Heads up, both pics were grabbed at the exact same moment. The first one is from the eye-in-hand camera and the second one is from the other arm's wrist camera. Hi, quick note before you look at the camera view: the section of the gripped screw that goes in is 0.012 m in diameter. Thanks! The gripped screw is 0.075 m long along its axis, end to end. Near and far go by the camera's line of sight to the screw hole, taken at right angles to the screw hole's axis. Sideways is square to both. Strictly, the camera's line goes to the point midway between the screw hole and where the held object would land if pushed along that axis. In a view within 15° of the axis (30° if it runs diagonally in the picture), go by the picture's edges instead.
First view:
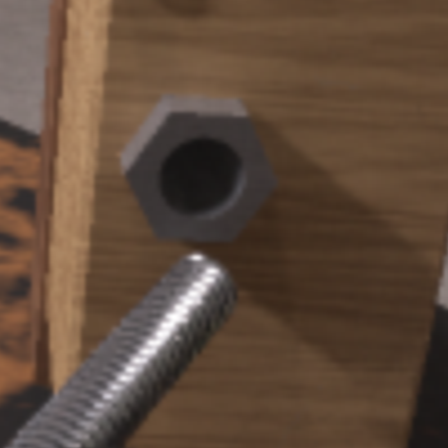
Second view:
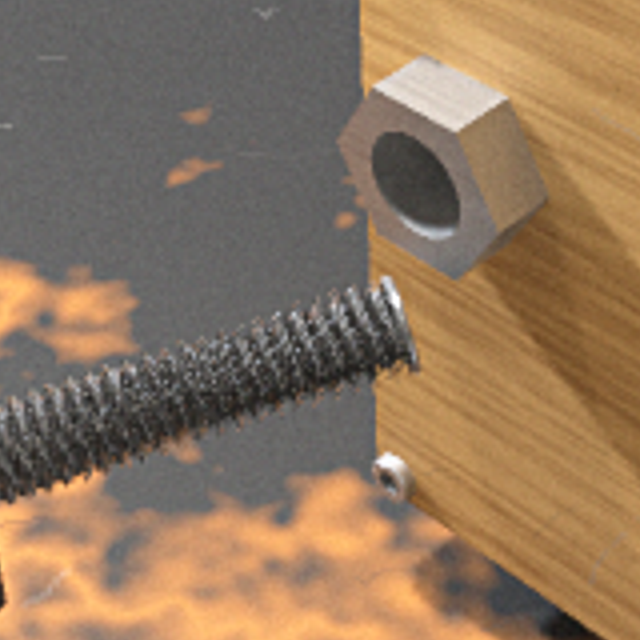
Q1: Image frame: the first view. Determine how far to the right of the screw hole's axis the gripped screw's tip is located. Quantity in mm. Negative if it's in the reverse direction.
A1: -4.8
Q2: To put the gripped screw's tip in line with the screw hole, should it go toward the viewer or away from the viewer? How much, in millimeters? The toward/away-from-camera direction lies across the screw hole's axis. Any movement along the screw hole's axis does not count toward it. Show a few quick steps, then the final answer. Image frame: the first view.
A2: The first view: leading end at (204, 287), screw hole at (201, 178)
The second view: leading end at (406, 323), screw hole at (414, 185)
Let g be the gap along the axis, d the offset away from the first view's camera, and s the offset to the right in the first view
s ≈ -4.8 mm
In the first view it looks 15.8 mm out along the axis: 0.38 g + 0.93 d + 0.03 s = 15.8
In the second view it looks 9.4 mm out along the axis: 0.83 g + 0.25 d - 0.5 s = 9.4
Solving: g = 3.7 mm, d = 15.6 mm
Answer: 15.6 mm toward
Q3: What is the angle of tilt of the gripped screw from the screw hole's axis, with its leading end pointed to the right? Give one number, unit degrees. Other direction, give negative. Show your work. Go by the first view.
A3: Leading end at (204, 287)
30 mm back along its center line: (112, 393)
If it were straight, that would be at (233, 382)
The difference has a component of 119.8 px to the left
At about 7.33 px/mm, that's 119.8 / 7.33 = 16.3 mm
Its tail end leans asin(16.3 / 30) = 33° that way, so its leading end points to the right
Answer: 33
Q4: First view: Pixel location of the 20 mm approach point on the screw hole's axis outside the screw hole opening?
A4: (220, 230)
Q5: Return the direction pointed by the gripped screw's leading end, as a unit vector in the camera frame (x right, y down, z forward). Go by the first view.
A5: [0.47, -0.50, 0.73]
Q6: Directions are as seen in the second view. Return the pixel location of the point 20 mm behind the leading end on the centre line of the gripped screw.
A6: (233, 379)
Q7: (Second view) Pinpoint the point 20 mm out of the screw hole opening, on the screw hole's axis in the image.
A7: (280, 277)
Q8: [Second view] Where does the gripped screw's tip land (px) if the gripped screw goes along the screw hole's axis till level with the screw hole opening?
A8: (429, 306)
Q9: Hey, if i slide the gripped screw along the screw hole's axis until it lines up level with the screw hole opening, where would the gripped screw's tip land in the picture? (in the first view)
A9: (201, 277)
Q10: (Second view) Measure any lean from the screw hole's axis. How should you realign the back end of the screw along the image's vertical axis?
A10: Tilt it down
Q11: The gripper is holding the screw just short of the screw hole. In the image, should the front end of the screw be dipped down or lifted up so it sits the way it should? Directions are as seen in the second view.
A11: up
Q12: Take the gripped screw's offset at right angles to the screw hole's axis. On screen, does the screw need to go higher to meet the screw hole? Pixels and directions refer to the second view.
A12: Yes
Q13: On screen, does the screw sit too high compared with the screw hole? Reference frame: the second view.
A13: No
